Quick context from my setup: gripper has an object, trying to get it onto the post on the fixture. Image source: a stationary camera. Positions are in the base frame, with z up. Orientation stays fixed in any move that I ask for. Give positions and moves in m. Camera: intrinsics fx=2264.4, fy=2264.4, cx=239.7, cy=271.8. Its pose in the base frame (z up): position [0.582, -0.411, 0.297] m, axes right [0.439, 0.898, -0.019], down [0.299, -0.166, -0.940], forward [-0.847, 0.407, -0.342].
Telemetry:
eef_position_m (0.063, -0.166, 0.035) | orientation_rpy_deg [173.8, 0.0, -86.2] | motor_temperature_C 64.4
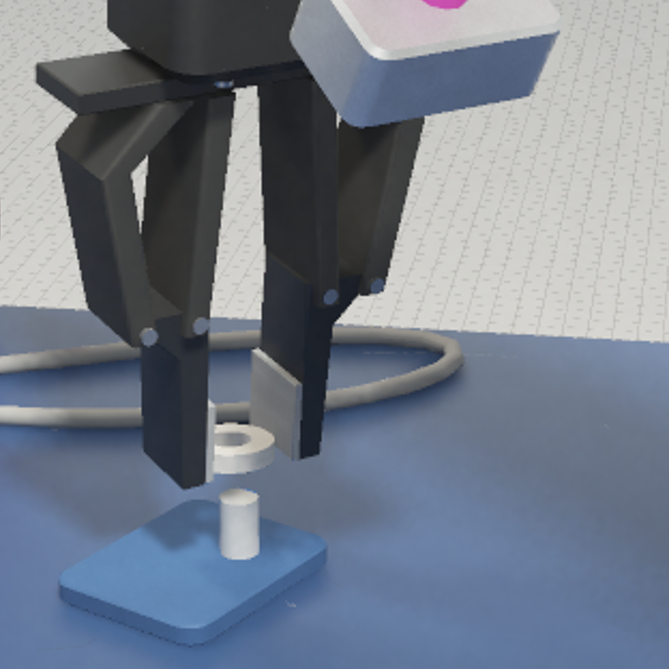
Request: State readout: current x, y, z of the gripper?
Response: (0.063, -0.166, 0.035)
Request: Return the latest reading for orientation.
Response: [173.8, 0.0, -86.2]
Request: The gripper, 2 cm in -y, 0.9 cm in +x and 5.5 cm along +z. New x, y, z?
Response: (0.072, -0.186, 0.090)
